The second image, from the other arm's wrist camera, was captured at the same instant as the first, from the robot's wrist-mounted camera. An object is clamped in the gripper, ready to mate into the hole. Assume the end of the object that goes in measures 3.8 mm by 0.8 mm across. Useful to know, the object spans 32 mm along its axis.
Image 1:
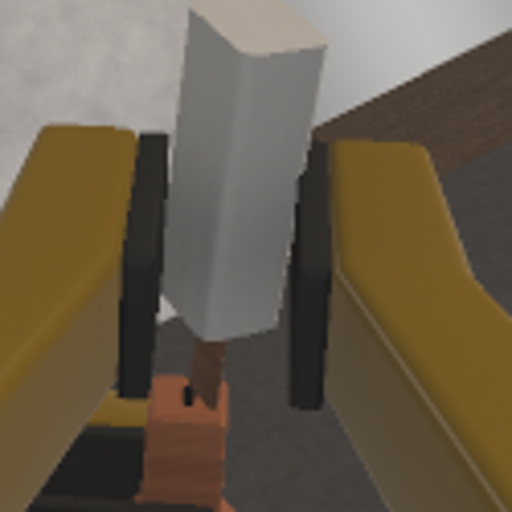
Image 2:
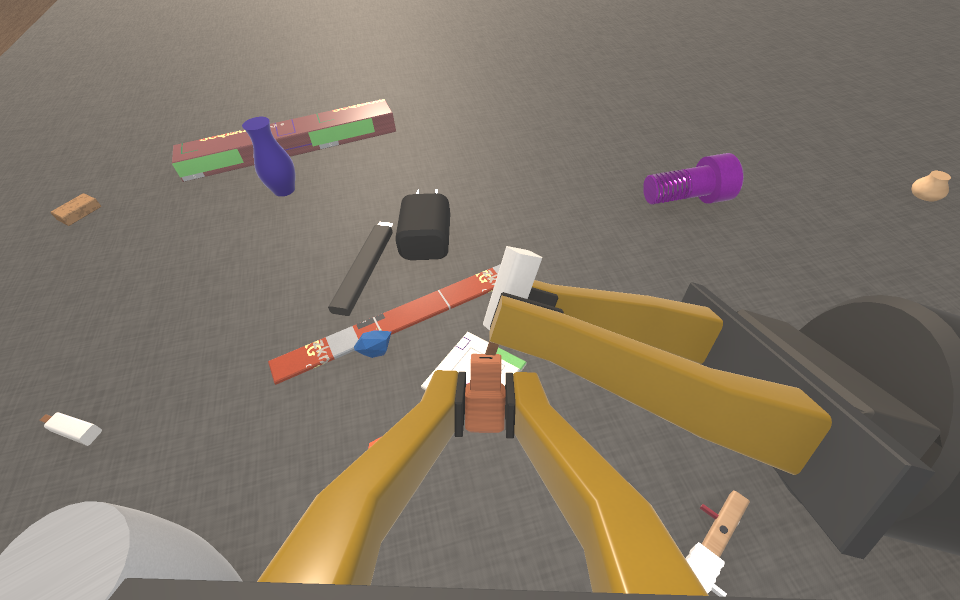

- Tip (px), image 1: (202, 395)
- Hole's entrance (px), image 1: (188, 396)
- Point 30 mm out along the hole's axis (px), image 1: (216, 12)
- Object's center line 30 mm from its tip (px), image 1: (254, 46)
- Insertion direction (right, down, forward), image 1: [-0.07, 0.99, 0.08]
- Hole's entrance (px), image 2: (486, 357)
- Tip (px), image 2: (490, 354)
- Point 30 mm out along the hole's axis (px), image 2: (488, 258)
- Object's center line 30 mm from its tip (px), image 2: (522, 258)
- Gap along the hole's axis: 0.001 m
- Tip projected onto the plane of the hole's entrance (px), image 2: (490, 356)
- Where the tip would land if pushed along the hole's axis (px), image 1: (201, 403)
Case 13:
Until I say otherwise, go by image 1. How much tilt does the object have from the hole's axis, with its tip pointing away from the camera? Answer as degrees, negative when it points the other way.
16
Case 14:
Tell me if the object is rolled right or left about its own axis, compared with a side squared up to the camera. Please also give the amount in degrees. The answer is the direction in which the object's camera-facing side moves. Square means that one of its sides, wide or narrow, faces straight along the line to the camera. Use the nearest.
Unclear from this view: somewhere between 7 deg right and 46 deg right. I'd look again from closer, or from another side.
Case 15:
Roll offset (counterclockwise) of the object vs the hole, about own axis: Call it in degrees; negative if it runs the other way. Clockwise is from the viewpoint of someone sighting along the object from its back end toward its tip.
32
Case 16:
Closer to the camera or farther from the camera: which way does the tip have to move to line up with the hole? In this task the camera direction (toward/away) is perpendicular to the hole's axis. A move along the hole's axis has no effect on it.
Farther
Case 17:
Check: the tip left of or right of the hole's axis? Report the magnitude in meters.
Right, 0.001 m
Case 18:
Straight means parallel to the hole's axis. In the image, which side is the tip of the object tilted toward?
Left
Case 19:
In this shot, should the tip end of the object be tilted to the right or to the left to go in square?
It should be tilted to the right.
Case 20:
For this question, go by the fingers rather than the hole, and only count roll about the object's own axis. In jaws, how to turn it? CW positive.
+31°
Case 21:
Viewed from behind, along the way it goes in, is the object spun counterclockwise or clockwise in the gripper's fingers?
counterclockwise
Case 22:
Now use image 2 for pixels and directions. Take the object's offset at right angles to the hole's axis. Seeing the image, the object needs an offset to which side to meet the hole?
The left
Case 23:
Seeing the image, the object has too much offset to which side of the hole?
The right
